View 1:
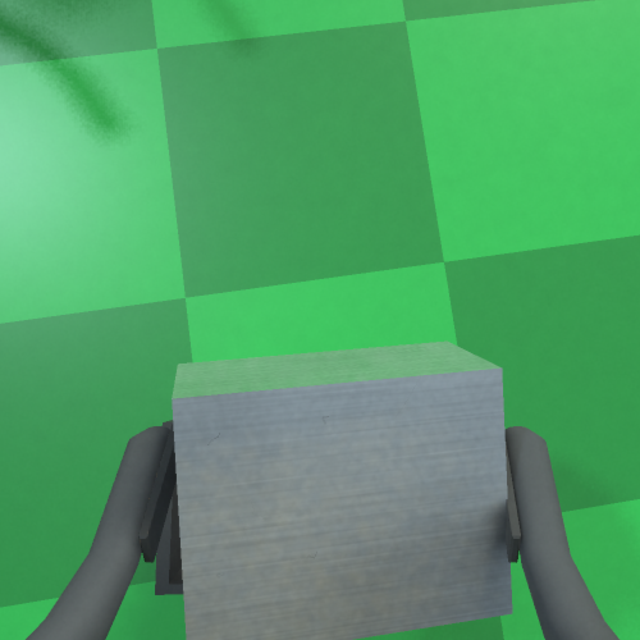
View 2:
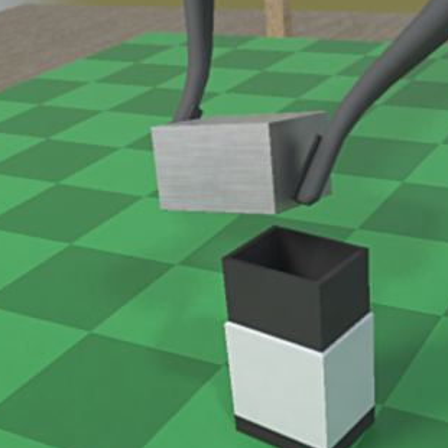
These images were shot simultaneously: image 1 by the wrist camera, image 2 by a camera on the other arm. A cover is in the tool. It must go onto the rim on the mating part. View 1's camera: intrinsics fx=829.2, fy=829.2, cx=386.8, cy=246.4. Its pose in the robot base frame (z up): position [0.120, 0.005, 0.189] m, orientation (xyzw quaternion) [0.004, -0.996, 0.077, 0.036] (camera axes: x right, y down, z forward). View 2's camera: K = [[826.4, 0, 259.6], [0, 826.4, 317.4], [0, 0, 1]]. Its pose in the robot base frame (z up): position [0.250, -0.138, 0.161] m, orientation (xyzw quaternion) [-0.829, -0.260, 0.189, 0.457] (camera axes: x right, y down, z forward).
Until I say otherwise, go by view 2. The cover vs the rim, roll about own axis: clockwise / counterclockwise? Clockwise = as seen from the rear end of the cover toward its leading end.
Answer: Counterclockwise
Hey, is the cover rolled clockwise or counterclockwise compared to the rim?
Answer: Counterclockwise
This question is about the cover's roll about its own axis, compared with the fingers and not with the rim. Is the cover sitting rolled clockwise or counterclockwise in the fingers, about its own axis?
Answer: Counterclockwise
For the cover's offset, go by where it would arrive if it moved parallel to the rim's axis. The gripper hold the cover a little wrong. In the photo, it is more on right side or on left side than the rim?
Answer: Left side
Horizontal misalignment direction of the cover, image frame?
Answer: left
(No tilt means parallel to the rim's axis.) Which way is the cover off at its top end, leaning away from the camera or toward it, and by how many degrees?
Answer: Away from the camera, 13°
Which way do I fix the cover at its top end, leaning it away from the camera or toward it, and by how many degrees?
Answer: Toward the camera, 13°
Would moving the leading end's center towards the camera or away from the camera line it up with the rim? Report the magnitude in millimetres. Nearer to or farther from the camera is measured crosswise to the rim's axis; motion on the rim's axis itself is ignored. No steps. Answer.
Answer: 2.0 mm away
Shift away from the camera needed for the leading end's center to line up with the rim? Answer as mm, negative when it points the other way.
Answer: 2.0
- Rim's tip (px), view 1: [268, 506]
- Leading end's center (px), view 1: [322, 456]
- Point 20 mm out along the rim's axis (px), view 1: [257, 531]
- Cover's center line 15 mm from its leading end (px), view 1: [341, 492]
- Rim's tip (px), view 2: [294, 253]
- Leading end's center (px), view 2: [247, 202]
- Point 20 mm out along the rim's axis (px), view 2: [290, 184]
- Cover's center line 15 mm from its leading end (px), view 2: [241, 144]
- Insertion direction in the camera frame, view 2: [0.08, 0.86, 0.51]
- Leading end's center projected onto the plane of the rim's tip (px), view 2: [252, 259]
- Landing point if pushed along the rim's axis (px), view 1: [322, 445]
